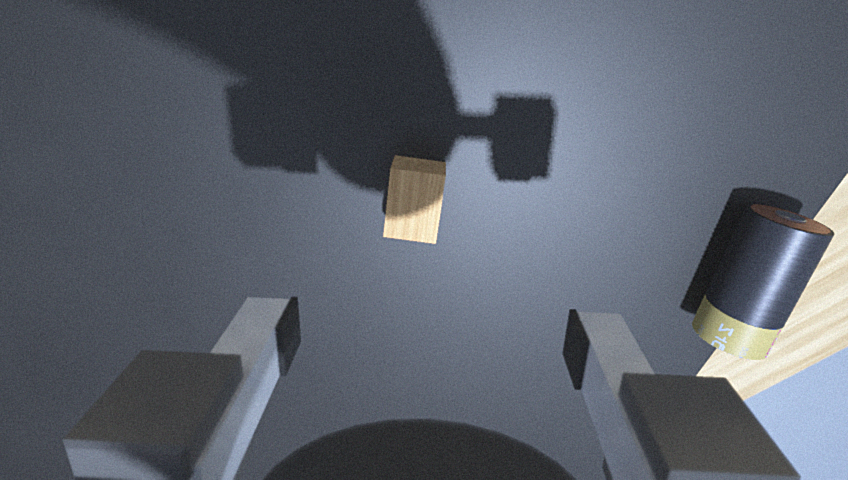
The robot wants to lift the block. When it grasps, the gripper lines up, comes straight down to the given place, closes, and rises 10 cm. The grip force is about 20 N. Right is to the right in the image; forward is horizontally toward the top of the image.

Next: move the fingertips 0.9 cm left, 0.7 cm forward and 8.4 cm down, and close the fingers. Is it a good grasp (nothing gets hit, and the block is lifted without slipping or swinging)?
Yes
